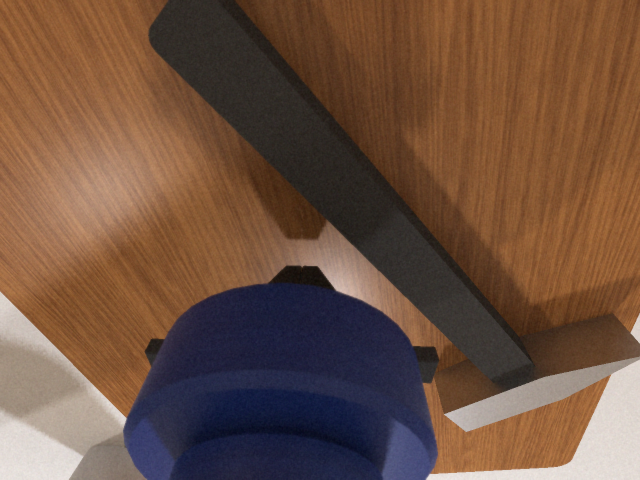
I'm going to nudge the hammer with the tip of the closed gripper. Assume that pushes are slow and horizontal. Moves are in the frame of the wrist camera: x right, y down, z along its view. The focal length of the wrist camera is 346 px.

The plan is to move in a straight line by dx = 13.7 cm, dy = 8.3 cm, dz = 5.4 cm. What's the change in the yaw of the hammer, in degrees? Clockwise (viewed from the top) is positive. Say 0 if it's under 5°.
-38

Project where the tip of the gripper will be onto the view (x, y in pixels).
(536, 401)

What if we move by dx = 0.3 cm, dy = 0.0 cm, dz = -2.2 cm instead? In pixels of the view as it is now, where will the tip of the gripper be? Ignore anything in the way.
(307, 274)

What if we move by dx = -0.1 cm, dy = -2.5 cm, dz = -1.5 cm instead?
(296, 209)

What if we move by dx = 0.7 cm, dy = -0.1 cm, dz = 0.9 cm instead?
(319, 264)

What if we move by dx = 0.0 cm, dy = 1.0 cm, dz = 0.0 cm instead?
(302, 292)
